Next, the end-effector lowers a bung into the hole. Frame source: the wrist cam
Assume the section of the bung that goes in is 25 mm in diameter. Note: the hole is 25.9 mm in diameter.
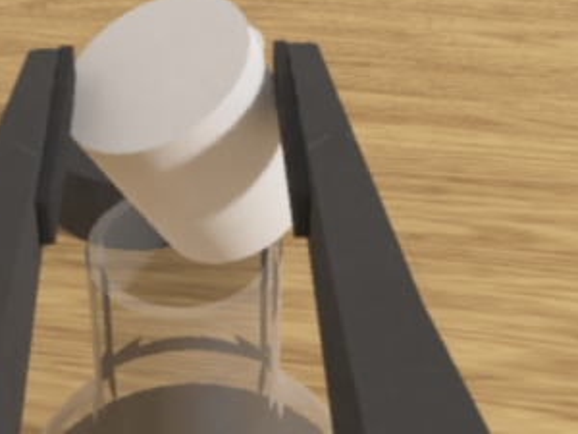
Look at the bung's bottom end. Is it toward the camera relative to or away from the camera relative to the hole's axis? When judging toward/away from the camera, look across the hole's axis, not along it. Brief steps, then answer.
Bottom at [235, 190], hole at [183, 247]
Gap along the axis ≈ 17.9 mm
Pushed straight in, it lands at [235, 287]
Its miss has a component of 41.6 px toward the camera
Scale that way ≈ 4.58 px/mm
Offset = 41.6 / 4.58 = 9.1 mm
Final answer: toward
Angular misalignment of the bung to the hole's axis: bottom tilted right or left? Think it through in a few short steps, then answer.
Bottom at [235, 190]
20 mm back along its center line: [174, 100]
If it were straight, that would be at [234, 70]
The difference has a component of 60.3 px left
At about 7.63 px/mm, that's 60.3 / 7.63 = 7.9 mm
Its rear end leans asin(7.9 / 20) = 23° that way, so its bottom points right
Final answer: right
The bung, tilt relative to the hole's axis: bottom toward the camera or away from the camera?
away
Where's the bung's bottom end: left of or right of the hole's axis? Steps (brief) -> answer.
Bottom at [235, 190], hole at [183, 247]
Gap along the axis ≈ 17.9 mm
Pushed straight in, it lands at [235, 287]
Its miss has a component of 50.9 px right
Scale that way ≈ 6.64 px/mm
Offset = 50.9 / 6.64 = 7.7 mm
Final answer: right
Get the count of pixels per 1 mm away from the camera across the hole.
4.4
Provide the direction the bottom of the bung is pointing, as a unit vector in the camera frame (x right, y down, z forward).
[0.40, 0.70, 0.60]
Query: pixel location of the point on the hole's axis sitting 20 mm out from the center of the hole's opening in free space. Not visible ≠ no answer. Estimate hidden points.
[180, 140]
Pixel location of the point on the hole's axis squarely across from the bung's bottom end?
[181, 152]
